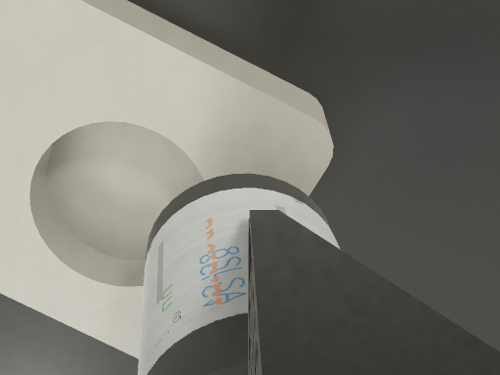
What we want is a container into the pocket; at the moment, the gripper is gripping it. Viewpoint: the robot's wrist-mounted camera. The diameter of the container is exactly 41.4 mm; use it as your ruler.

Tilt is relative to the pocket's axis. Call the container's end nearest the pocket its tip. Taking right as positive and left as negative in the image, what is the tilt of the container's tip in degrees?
-8°

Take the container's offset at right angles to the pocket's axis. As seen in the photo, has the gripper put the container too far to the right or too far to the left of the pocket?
It has put it too far to the right.

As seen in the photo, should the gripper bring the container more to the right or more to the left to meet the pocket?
It should bring it more to the left.

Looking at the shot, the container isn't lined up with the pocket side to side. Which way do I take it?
Left
